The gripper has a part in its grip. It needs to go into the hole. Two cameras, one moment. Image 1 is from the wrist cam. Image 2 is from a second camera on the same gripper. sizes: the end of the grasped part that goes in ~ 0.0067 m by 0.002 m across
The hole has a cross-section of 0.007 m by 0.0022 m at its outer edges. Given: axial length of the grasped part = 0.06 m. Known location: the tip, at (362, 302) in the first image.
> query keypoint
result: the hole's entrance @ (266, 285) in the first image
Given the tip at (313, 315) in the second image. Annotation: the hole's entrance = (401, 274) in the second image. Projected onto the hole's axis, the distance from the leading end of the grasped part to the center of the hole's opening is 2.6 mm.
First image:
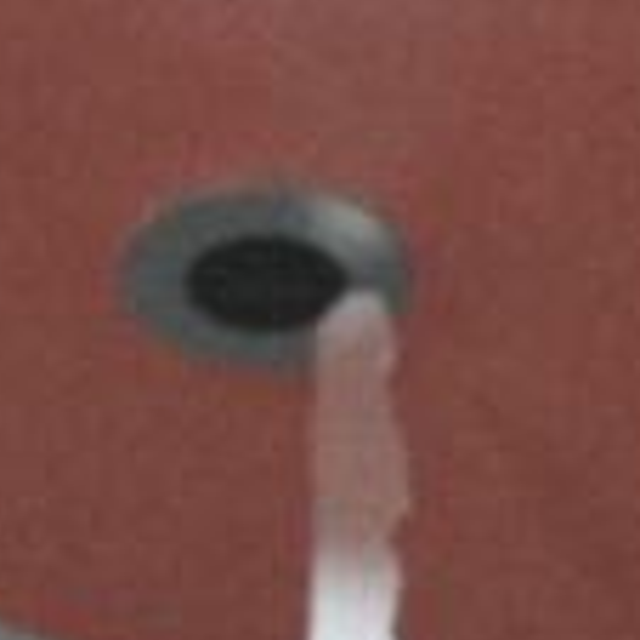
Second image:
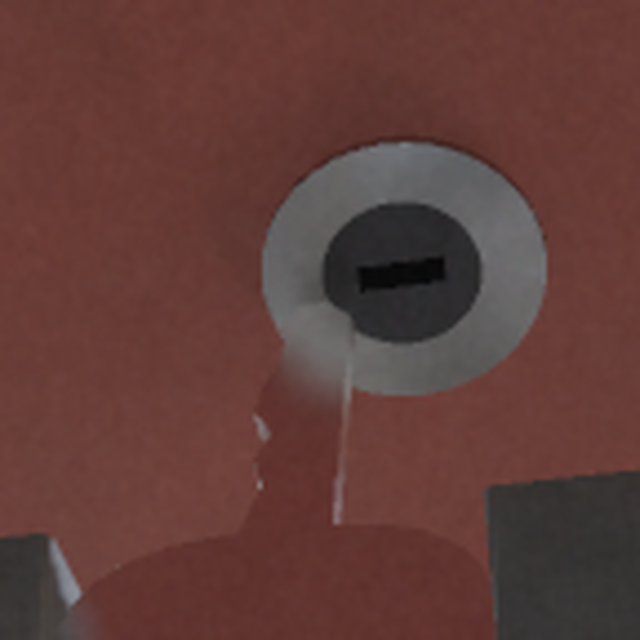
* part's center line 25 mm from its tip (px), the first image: (362, 599)
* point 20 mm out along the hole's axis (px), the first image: (260, 513)
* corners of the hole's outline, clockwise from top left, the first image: (220, 276), (312, 276), (313, 294), (221, 294)
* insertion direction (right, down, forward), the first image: [0.00, -0.91, 0.41]
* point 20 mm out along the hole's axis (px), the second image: (397, 394)
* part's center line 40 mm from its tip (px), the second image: (274, 606)
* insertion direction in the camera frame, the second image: [0.21, -0.48, 0.85]
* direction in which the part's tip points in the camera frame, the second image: [0.21, -0.48, 0.85]
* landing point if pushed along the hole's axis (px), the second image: (315, 301)
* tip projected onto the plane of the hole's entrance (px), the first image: (362, 274)

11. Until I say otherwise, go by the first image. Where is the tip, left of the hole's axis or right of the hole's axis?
right

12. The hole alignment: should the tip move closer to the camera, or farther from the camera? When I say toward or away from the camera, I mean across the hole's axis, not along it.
farther
